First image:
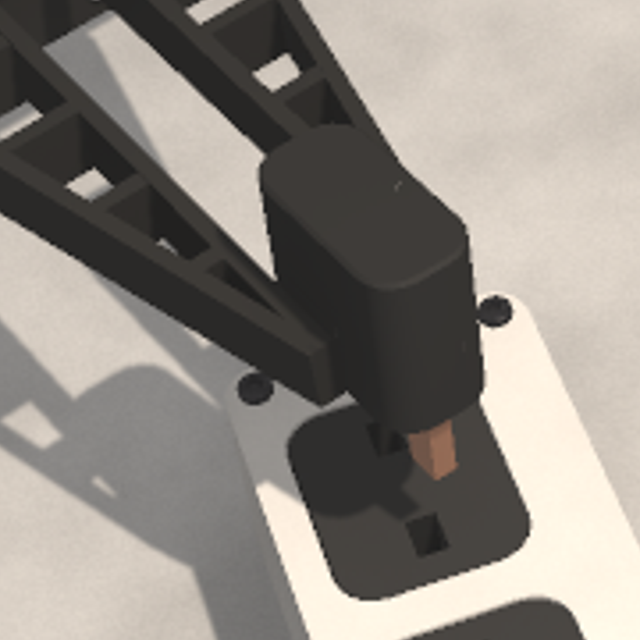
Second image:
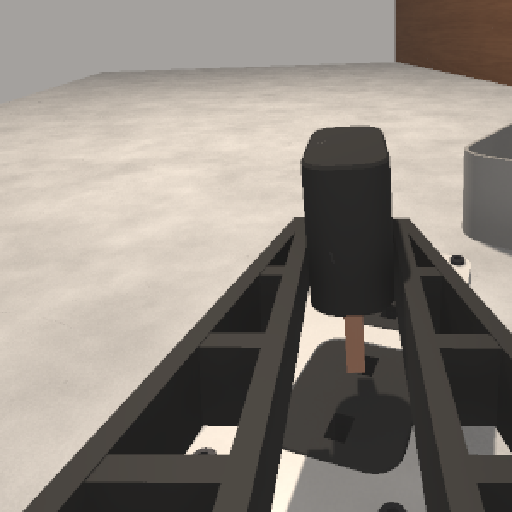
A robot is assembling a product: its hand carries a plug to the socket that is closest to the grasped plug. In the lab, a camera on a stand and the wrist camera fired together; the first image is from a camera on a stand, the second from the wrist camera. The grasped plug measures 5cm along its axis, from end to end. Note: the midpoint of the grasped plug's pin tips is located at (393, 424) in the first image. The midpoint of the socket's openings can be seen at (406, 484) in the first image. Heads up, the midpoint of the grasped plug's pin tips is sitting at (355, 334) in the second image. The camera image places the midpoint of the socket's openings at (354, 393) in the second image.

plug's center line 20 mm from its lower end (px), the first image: (381, 338)
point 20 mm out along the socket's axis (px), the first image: (392, 404)
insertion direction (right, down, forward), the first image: [0.06, 0.74, 0.67]
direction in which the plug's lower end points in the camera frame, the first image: [0.04, 0.76, 0.65]
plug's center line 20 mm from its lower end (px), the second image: (352, 261)
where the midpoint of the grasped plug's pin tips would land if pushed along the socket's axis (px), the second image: (357, 391)
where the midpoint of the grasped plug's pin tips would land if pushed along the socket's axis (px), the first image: (405, 490)
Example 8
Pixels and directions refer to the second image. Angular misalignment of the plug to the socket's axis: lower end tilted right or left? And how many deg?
2° right
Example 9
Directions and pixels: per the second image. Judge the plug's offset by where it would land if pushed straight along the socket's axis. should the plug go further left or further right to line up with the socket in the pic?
further left
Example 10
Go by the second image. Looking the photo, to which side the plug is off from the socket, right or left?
Right
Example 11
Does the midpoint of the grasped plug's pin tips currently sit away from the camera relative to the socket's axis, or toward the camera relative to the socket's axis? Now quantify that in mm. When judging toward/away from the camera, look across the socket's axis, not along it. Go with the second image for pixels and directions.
0.7 mm away
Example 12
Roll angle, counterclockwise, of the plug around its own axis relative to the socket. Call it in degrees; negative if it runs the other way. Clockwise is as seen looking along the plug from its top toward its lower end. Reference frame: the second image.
18
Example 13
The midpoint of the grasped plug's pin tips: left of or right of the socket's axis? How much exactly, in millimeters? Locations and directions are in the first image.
0.3 mm left
